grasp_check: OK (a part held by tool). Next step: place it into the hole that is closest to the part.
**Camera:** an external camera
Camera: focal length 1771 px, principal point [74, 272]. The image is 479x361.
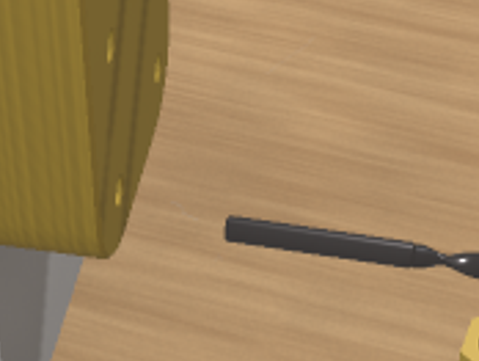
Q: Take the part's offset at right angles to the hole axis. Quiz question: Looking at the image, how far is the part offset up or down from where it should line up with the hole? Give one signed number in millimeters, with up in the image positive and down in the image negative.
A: -3.3 mm

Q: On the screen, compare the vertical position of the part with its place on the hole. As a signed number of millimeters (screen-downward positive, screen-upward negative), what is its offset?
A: +3.3 mm
